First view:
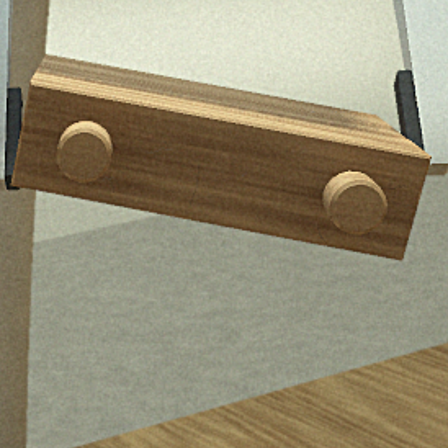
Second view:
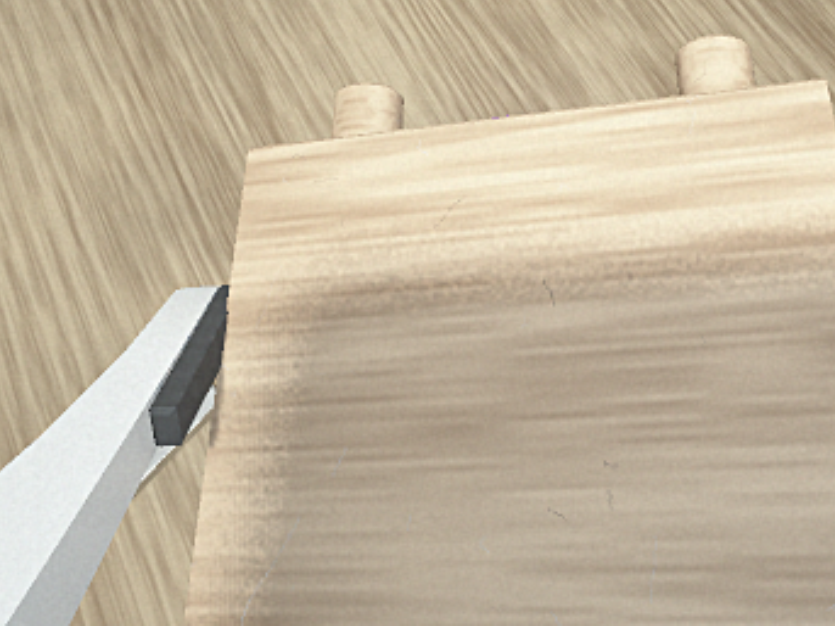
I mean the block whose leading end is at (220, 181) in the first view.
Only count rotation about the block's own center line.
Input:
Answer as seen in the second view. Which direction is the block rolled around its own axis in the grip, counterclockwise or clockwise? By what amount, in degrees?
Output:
counterclockwise, 13°
